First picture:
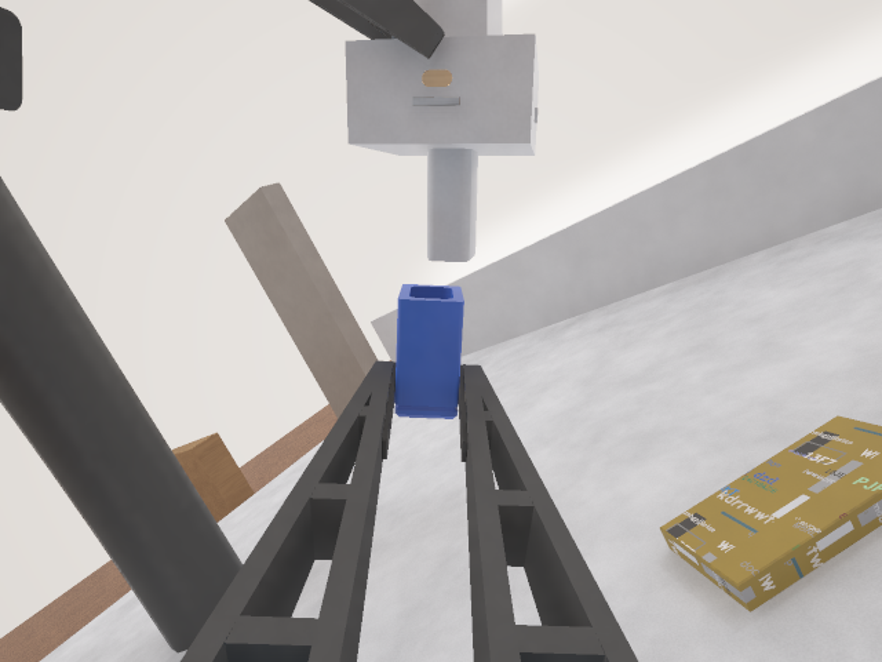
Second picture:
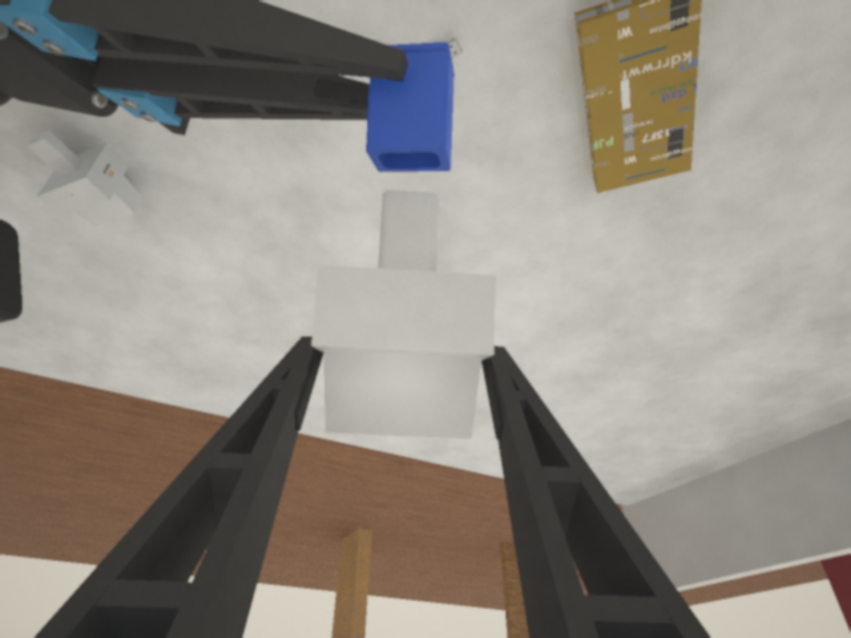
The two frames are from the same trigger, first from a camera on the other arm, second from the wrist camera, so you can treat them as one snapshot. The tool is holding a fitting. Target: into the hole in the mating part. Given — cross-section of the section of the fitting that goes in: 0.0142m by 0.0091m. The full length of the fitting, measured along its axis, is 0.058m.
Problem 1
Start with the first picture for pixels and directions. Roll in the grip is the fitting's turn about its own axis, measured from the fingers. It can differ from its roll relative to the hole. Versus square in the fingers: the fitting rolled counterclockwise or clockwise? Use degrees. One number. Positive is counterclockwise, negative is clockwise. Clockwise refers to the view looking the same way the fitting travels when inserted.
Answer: 0
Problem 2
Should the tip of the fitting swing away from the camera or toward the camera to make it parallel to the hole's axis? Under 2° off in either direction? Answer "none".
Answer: none
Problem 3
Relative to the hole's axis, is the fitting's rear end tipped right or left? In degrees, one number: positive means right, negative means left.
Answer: -2
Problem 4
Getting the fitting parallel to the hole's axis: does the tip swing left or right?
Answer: left
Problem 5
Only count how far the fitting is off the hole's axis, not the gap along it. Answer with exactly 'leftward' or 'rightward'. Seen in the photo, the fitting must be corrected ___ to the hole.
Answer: leftward
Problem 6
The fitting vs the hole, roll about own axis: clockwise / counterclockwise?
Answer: clockwise
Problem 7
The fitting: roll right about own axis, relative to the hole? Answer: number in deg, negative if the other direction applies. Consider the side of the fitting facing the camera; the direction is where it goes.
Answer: -11
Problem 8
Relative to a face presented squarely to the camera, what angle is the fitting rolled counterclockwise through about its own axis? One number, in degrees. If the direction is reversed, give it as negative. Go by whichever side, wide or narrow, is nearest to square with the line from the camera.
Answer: -9
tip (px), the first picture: [452, 257]
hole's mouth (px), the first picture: [431, 292]
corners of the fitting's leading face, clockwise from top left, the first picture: [426, 261], [438, 253], [475, 255], [467, 262]
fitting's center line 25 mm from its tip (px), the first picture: [454, 137]
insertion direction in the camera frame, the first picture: [-0.05, 0.97, 0.25]
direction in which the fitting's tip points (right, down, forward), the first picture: [-0.01, 0.97, 0.25]
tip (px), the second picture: [411, 197]
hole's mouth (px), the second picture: [409, 160]
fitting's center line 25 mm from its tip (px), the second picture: [406, 296]
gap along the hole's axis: 8 mm
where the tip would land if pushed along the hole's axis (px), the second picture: [412, 167]
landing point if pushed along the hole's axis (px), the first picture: [450, 293]
